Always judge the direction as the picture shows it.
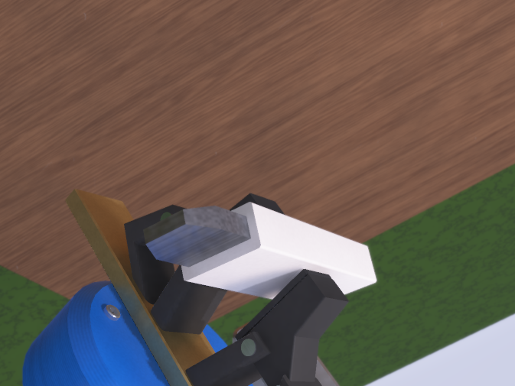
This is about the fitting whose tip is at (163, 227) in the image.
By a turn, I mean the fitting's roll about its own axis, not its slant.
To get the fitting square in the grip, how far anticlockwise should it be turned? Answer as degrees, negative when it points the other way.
22
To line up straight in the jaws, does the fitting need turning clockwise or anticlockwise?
Anticlockwise
